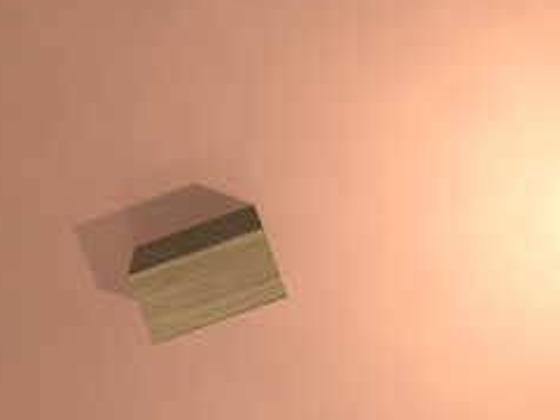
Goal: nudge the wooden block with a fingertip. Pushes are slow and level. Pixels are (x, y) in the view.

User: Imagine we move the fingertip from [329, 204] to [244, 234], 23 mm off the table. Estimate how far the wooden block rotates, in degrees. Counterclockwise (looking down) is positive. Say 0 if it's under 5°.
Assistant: 20
